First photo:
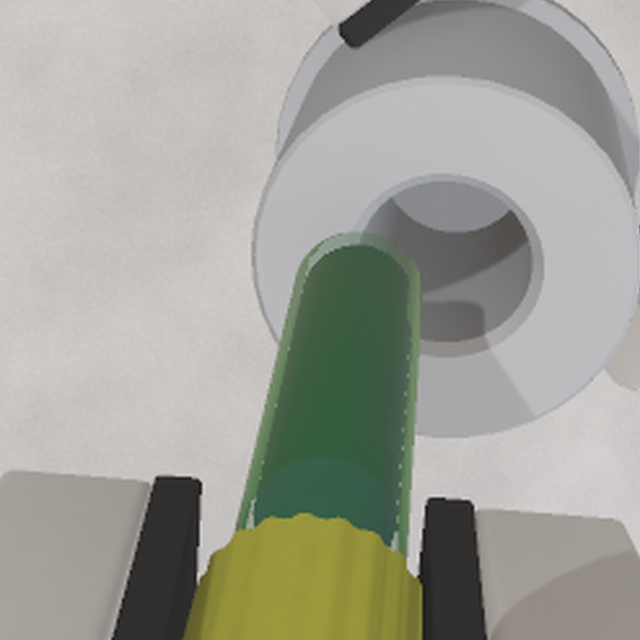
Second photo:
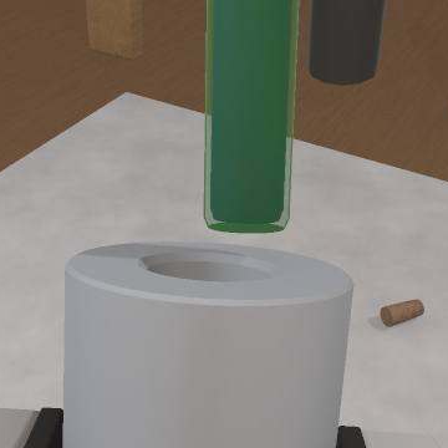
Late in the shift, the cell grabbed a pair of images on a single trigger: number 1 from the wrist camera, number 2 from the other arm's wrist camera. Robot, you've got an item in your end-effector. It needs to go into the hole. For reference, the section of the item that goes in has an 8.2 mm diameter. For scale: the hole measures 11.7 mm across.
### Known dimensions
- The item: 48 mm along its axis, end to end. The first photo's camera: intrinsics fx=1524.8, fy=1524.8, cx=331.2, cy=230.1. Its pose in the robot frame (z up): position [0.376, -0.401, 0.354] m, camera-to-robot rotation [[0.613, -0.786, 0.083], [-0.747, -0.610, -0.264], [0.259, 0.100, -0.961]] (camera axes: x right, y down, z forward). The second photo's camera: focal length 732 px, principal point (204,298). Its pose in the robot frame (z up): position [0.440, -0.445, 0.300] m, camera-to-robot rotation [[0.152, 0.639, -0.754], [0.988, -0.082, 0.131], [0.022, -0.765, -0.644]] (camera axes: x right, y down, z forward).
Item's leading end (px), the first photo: (359,284)
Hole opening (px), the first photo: (444,267)
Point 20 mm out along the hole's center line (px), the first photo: (428,410)
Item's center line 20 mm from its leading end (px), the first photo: (335,445)
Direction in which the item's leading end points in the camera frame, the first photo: [0.08, -0.39, 0.92]
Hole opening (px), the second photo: (209,265)
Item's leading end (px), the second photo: (246,227)
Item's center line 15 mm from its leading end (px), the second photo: (250,63)
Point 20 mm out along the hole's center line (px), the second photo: (223,34)
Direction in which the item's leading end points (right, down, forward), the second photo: [-0.02, 0.97, 0.24]
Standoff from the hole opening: 3 mm
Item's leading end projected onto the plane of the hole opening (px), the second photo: (243,259)
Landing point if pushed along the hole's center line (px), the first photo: (363,265)
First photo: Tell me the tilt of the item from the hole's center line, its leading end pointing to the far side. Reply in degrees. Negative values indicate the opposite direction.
-1
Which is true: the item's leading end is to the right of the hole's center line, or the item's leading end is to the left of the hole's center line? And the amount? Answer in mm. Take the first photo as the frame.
5 mm left
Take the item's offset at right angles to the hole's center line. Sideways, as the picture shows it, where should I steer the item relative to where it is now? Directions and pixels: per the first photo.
Further right
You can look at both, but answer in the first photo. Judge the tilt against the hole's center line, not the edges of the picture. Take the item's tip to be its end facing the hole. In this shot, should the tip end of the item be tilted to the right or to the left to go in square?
It should be tilted to the right.
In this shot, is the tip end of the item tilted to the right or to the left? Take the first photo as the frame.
It's tilted to the left.
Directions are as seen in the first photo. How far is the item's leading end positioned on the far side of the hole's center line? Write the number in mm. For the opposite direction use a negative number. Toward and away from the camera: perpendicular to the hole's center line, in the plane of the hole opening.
1
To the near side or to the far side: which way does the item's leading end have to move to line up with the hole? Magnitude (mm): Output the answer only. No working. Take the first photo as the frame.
1 mm to the near side
